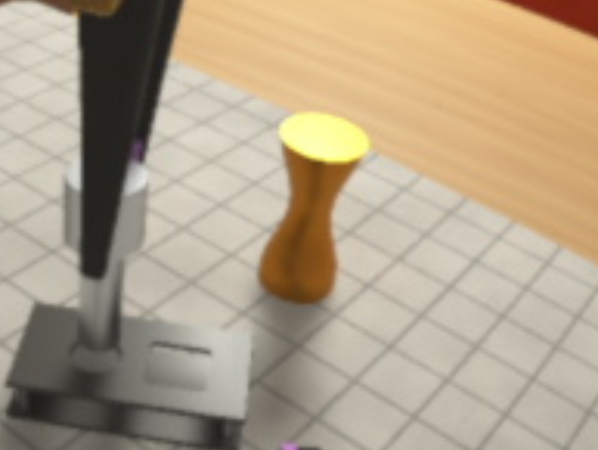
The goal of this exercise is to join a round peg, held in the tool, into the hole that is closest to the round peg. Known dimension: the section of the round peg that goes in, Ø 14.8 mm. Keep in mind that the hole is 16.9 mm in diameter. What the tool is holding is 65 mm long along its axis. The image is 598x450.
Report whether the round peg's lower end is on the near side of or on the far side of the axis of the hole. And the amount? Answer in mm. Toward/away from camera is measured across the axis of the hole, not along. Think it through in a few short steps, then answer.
Lower end at (98, 337), hole at (95, 353)
Gap along the axis ≈ 7.6 mm
Pushed straight in, it lands at (98, 353)
Its miss has a component of 0.1 px to the near side
Scale that way ≈ 1.97 px/mm
Offset = 0.1 / 1.97 = 0.1 mm
Answer: 0.1 mm to the near side
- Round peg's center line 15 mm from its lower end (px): (100, 303)
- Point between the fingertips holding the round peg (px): (106, 244)
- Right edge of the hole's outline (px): (119, 354)
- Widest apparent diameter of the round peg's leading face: 43 px
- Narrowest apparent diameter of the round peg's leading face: 29 px
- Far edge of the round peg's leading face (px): (99, 323)
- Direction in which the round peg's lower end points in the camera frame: [-0.04, 0.78, 0.63]
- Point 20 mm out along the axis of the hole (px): (97, 309)
